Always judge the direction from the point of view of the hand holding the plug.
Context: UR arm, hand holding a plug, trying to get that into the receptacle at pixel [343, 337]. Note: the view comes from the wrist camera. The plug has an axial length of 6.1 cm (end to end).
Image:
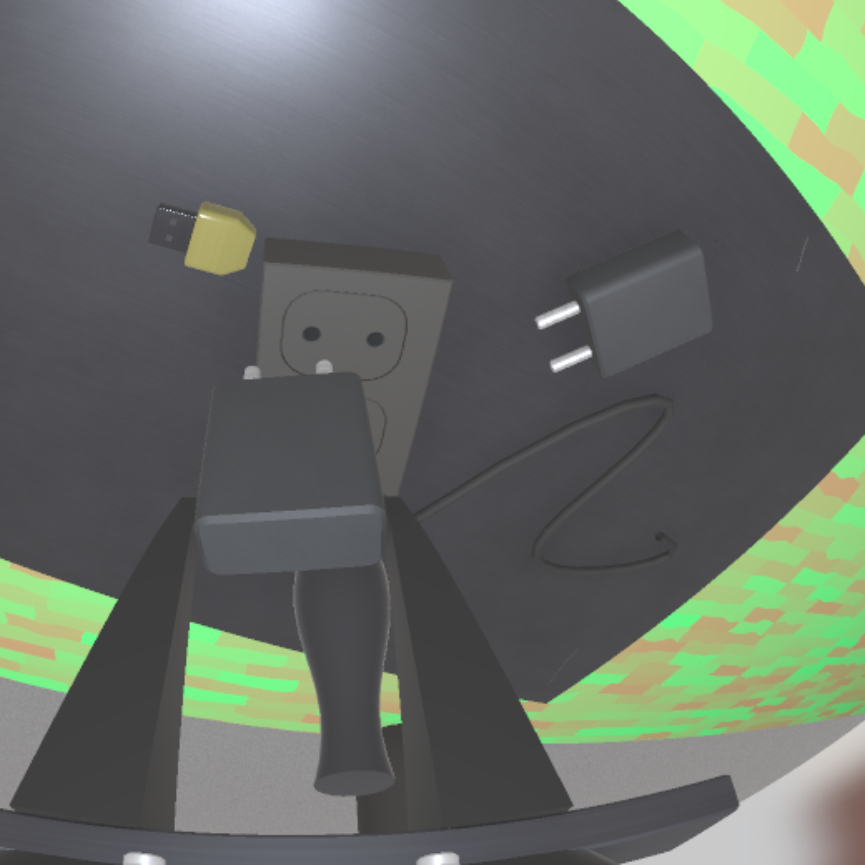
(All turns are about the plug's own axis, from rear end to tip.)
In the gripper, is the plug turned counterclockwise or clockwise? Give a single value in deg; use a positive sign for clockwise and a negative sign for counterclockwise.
-5
